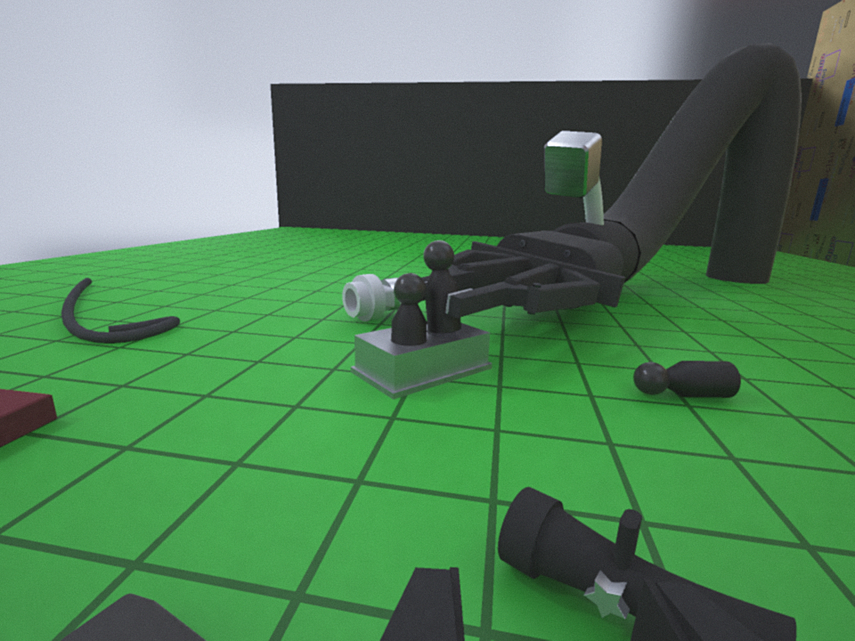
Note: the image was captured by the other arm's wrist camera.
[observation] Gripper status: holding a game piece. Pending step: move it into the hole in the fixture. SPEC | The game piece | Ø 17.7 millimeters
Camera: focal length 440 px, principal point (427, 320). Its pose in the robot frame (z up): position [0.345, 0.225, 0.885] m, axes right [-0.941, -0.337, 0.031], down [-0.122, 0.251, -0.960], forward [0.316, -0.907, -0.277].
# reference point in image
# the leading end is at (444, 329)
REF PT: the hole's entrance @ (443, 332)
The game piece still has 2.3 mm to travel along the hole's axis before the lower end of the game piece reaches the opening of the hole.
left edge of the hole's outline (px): (426, 331)
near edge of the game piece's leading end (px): (444, 333)
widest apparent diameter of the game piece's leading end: 32 px
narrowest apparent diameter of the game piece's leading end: 7 px
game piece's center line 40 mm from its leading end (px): (438, 252)
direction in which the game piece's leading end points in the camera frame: [0.09, 0.98, 0.19]
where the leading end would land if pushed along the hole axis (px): (444, 334)

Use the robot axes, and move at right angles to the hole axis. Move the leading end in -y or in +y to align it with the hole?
-y

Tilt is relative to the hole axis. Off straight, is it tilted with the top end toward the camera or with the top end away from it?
Top away

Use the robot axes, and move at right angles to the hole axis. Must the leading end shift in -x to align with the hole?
no

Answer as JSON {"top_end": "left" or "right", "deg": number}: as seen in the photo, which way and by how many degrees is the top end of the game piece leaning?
{"top_end": "left", "deg": 7}

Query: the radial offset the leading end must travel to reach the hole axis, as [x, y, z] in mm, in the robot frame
[1.2, -2.8, 0.0]

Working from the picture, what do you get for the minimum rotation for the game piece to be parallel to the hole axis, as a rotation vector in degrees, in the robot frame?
[-3, -8, 0]

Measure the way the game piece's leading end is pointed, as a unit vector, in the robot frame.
[-0.14, 0.05, -0.99]

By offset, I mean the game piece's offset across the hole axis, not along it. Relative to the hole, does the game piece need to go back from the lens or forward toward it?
Back from the lens, 3.0 mm.

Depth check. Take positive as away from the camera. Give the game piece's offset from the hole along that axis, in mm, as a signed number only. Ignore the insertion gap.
-3.0
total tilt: 8 degrees
